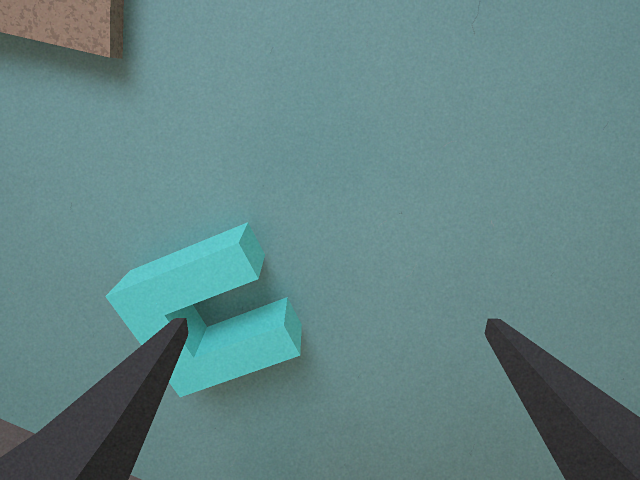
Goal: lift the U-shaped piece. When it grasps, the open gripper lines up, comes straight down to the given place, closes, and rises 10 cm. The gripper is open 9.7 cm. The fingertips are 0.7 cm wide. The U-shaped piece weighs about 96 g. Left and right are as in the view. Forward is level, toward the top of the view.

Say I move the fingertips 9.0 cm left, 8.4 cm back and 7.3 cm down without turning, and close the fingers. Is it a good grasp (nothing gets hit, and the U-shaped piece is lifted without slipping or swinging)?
No.

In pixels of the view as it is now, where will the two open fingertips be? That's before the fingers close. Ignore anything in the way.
[89, 373] and [257, 373]

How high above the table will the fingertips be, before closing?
1.9 cm
